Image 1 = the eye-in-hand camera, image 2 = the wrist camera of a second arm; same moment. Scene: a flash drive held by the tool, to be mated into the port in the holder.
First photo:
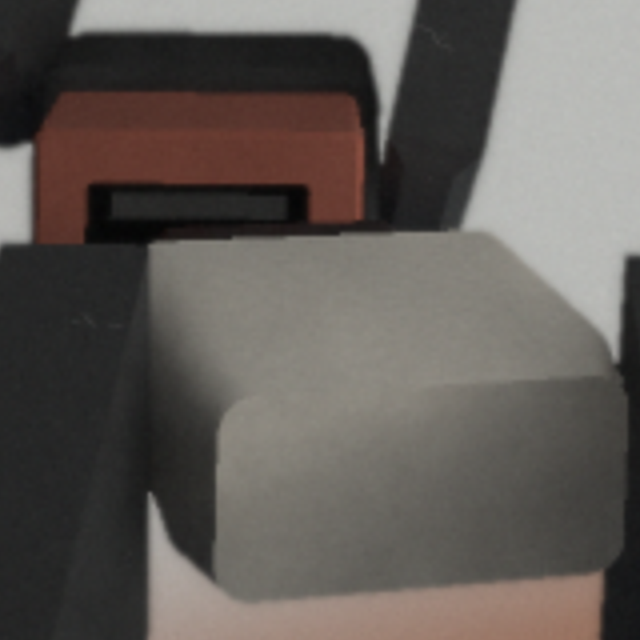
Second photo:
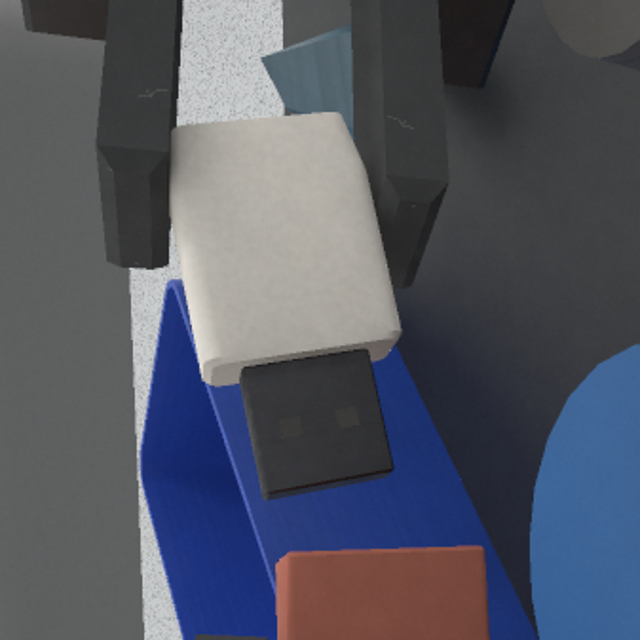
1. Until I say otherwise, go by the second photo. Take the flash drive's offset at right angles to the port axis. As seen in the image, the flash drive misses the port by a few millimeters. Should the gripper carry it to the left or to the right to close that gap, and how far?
To the right, 4 mm
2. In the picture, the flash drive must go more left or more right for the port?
More right
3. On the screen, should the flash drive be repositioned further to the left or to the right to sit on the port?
It should be repositioned further to the right.
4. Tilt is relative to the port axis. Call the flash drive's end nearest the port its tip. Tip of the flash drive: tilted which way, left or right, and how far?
10° to the right
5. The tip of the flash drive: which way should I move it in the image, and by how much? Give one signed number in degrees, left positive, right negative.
10°
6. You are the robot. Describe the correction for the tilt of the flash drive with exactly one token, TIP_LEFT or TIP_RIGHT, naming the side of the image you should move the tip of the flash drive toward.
TIP_LEFT
